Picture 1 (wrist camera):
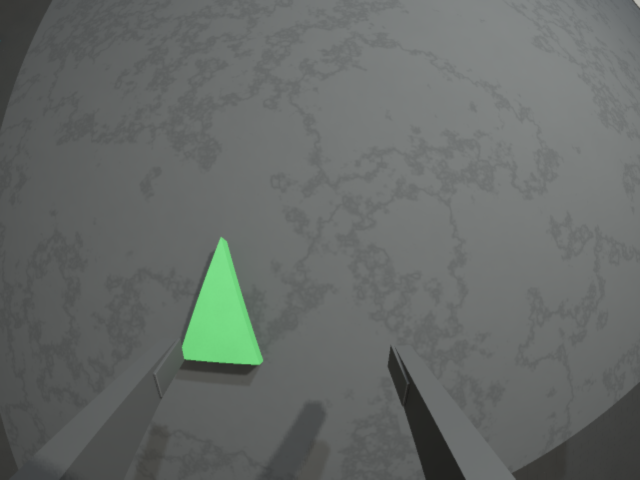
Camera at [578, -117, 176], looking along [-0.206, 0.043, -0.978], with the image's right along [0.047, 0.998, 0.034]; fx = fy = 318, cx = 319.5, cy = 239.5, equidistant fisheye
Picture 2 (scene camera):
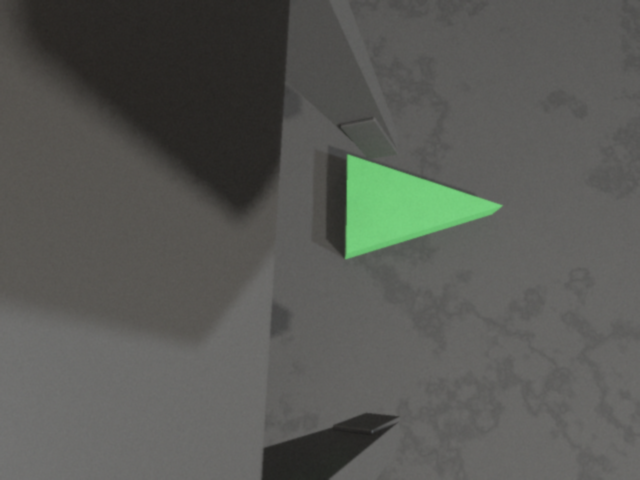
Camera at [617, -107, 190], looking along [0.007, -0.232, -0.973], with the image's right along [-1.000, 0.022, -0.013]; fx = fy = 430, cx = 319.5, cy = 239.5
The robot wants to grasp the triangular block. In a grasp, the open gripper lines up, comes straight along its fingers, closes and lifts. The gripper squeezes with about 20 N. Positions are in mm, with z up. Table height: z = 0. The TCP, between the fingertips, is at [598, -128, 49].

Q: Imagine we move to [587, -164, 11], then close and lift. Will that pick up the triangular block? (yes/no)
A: yes

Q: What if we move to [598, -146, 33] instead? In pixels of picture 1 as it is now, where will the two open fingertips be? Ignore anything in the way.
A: [161, 343] and [341, 353]

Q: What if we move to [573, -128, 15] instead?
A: [205, 293] and [370, 297]

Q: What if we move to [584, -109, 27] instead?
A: [235, 316] and [413, 317]

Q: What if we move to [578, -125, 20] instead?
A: [208, 304] and [378, 308]

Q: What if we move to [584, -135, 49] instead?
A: [166, 316] and [369, 323]

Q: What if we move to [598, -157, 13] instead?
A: [159, 339] and [315, 349]
